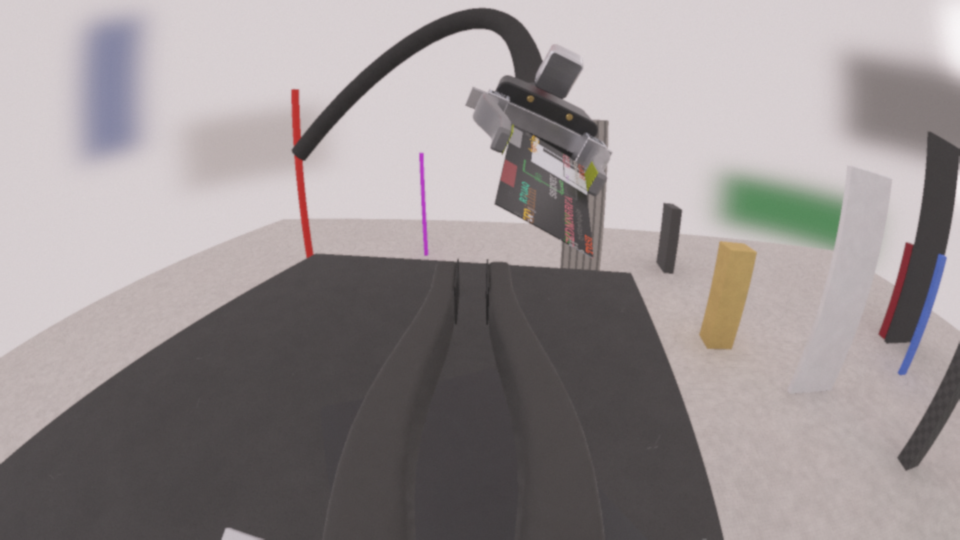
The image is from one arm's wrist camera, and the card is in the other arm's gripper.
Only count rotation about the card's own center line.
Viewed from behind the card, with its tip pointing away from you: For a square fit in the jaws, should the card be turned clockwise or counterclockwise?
Clockwise
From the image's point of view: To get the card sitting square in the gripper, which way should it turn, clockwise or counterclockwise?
Counterclockwise
